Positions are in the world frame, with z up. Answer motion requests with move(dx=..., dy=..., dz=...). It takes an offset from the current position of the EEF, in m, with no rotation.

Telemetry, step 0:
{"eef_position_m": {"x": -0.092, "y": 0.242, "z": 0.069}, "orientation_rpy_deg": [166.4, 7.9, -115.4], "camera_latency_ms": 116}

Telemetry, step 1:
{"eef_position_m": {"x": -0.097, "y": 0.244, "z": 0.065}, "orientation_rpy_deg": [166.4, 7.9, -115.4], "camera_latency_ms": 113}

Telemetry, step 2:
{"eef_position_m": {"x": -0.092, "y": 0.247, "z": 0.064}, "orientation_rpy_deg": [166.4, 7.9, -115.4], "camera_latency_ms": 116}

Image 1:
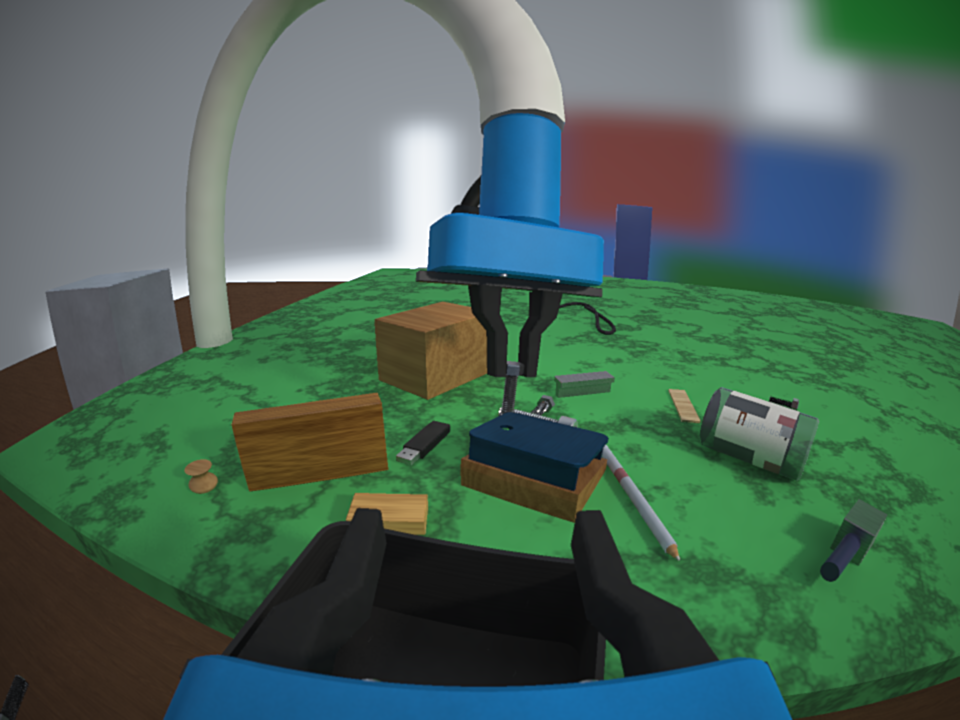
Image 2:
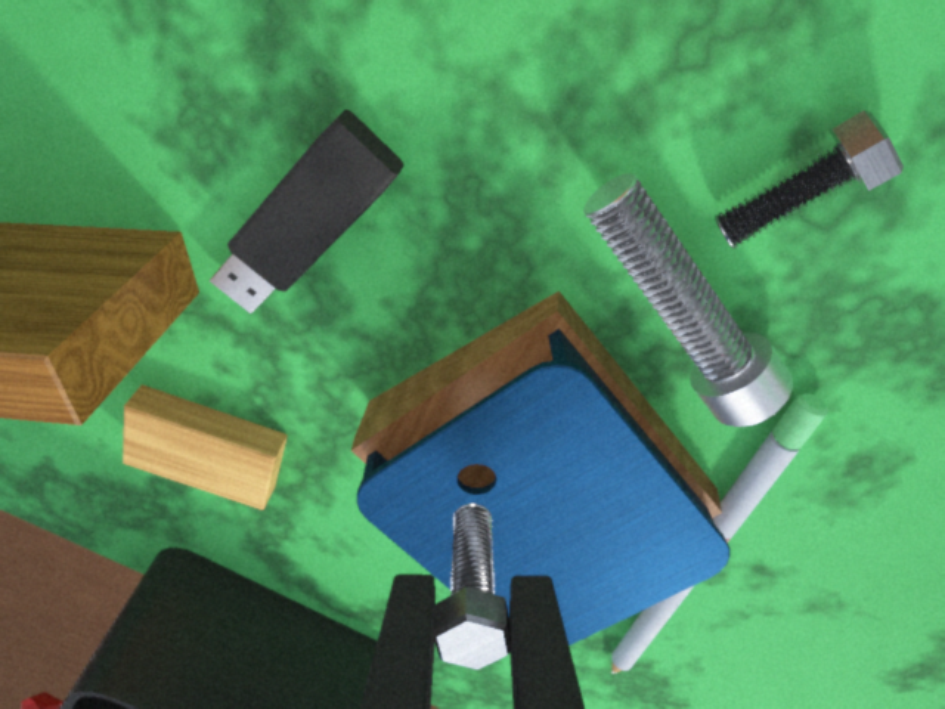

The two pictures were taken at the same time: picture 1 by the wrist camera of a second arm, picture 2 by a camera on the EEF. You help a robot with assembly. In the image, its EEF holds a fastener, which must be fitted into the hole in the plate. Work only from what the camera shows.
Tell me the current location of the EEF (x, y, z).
{"x": -0.092, "y": 0.247, "z": 0.064}

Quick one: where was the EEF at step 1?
{"x": -0.097, "y": 0.244, "z": 0.065}

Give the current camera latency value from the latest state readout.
116 ms
